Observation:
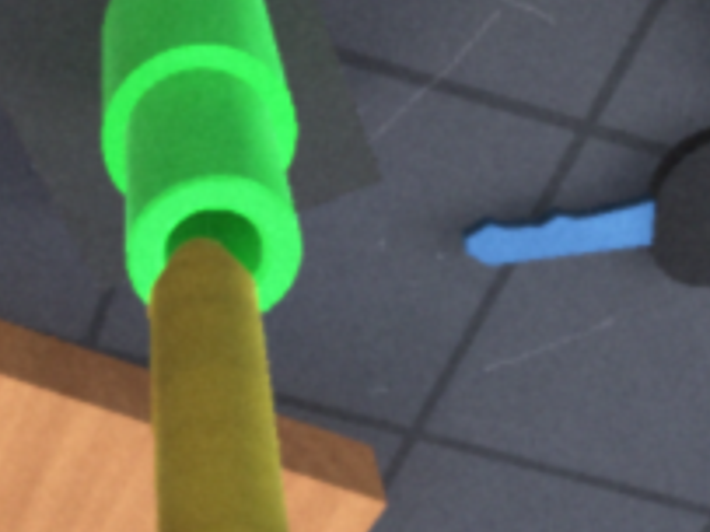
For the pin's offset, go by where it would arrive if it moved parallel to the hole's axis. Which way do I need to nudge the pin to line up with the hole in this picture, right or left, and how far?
Right, 1 mm
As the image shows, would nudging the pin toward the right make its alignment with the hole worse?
No
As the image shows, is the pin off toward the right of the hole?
No
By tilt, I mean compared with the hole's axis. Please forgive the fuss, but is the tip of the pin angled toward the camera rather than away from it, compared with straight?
Yes
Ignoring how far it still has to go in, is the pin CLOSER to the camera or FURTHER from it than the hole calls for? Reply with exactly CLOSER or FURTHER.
CLOSER
